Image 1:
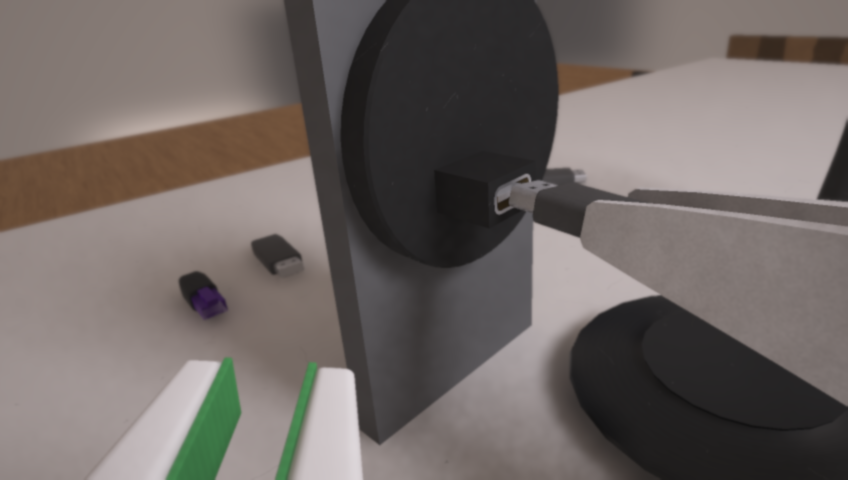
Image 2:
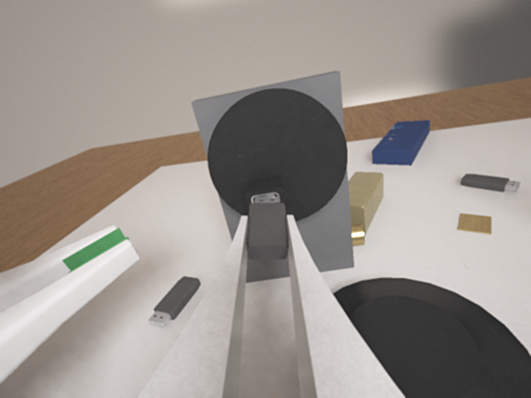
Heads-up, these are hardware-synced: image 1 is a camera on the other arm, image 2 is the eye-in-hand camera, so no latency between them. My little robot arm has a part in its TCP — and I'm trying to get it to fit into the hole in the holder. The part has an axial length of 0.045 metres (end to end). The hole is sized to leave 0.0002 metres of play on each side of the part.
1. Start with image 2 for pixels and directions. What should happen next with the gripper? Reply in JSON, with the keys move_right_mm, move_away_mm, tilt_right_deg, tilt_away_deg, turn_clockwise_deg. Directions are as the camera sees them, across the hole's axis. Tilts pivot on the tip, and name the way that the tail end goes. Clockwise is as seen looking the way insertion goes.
{"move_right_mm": -0.9, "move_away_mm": 0.8, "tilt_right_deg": -1, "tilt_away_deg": -3, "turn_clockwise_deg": -10}
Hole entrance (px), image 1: (513, 193)
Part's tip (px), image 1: (524, 192)
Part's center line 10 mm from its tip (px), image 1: (557, 202)
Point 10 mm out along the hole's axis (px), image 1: (545, 201)
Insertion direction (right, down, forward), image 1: [-0.71, -0.25, 0.66]
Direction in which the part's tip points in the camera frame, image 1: [-0.71, -0.30, 0.63]
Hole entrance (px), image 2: (265, 199)
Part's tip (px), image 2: (267, 200)
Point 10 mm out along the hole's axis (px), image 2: (265, 208)
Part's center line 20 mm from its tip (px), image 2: (267, 220)
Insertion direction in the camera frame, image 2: [0.01, -0.44, 0.90]
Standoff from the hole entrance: 0.0029 m
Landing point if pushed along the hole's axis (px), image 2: (267, 198)
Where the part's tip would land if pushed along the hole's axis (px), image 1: (515, 190)
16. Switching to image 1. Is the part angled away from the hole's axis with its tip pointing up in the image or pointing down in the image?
Up
